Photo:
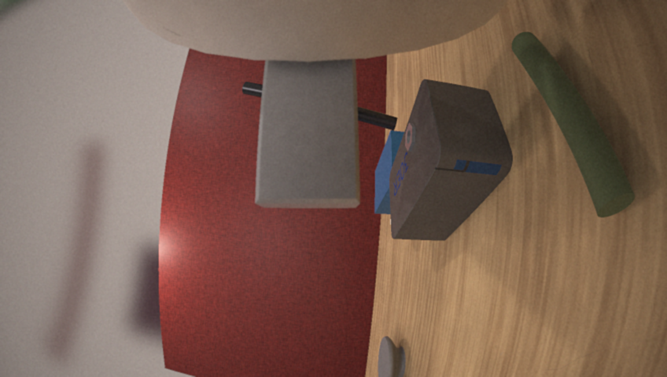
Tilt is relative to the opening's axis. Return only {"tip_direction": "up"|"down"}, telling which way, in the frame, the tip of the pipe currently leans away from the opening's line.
{"tip_direction": "down"}
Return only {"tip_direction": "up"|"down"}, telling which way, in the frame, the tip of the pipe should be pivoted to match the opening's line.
{"tip_direction": "up"}
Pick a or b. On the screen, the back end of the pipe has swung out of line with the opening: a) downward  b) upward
b
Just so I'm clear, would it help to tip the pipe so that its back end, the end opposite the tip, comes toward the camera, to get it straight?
Yes
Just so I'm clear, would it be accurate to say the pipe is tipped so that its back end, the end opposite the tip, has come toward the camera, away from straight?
No
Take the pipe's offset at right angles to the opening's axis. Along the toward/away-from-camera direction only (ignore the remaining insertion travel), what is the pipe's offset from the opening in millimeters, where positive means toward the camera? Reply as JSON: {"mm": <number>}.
{"mm": 4.4}
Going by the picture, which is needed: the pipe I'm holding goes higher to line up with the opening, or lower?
lower
